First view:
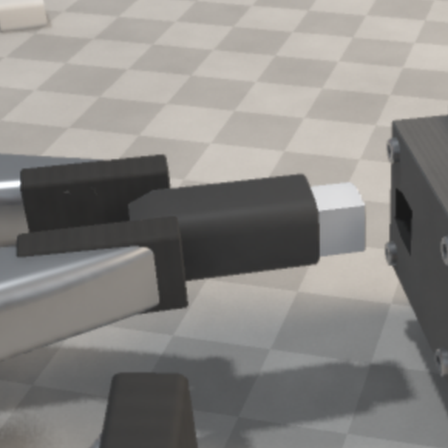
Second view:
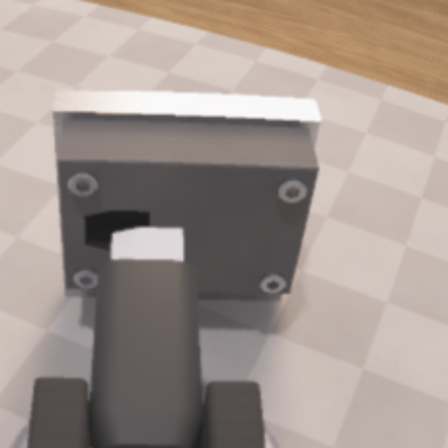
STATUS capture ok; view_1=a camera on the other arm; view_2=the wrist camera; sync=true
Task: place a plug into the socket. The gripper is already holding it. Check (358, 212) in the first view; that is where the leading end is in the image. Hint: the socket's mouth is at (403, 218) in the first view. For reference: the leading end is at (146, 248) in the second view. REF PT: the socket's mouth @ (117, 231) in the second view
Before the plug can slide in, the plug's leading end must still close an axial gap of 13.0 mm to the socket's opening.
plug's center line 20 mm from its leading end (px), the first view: (273, 223)
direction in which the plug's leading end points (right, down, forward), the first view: [0.97, -0.13, 0.20]
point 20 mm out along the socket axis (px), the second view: (114, 295)
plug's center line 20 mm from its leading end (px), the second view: (146, 320)
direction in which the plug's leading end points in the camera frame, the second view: [-0.01, -0.75, 0.66]
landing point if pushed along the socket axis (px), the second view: (147, 208)
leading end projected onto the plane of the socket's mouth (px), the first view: (411, 206)
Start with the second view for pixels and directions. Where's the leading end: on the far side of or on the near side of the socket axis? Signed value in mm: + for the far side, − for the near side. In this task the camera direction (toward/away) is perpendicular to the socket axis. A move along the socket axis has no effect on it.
-7.3
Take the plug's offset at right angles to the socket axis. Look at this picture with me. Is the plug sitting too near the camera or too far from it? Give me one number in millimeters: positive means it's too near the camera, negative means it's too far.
+7.3 mm
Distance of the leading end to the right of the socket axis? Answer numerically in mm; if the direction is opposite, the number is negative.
6.7
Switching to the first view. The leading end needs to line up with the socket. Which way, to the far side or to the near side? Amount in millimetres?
9.5 mm to the far side
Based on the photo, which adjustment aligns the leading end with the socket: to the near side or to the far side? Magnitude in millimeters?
9.5 mm to the far side
